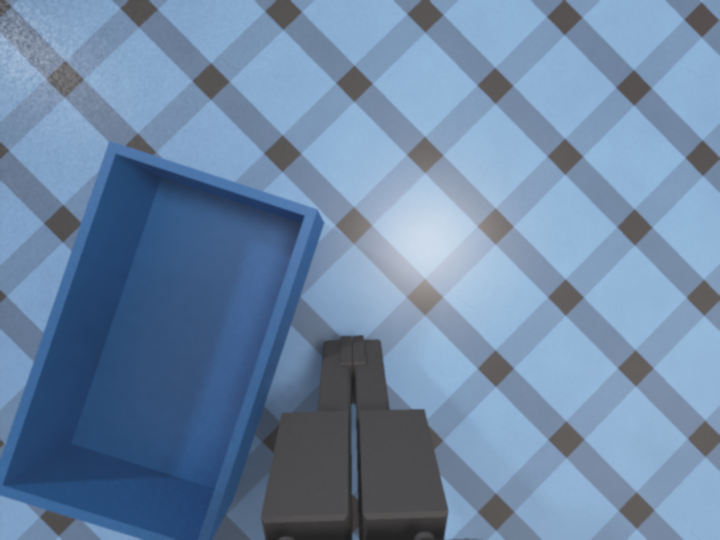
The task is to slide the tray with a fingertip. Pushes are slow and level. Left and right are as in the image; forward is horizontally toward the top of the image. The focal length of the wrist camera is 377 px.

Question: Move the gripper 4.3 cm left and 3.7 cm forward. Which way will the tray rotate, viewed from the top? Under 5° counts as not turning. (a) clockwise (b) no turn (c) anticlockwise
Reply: c
